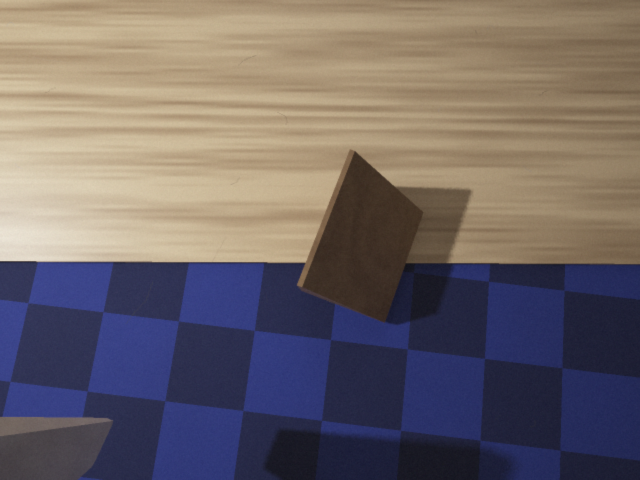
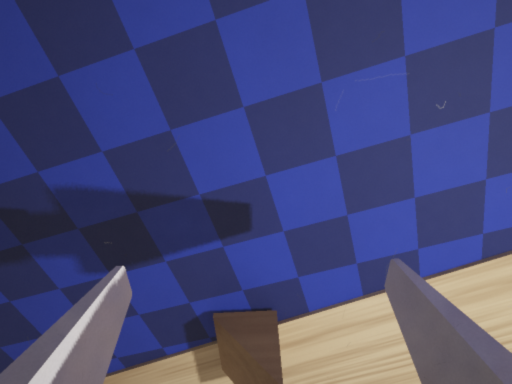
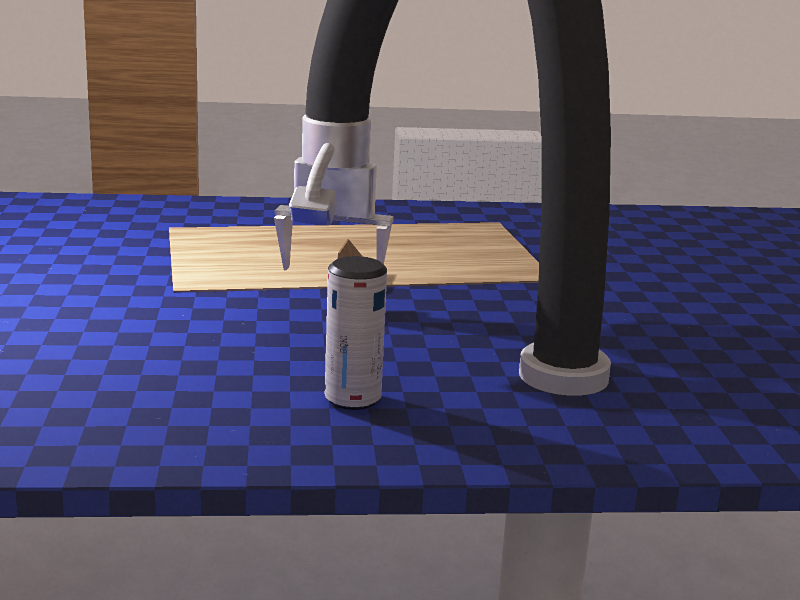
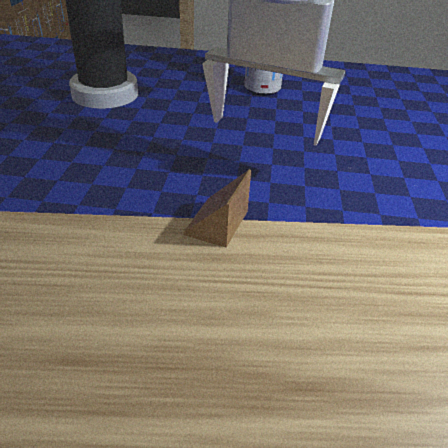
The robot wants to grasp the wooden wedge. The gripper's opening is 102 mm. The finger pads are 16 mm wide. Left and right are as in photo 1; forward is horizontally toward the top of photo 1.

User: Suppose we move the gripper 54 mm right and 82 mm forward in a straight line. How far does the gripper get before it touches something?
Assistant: All the way
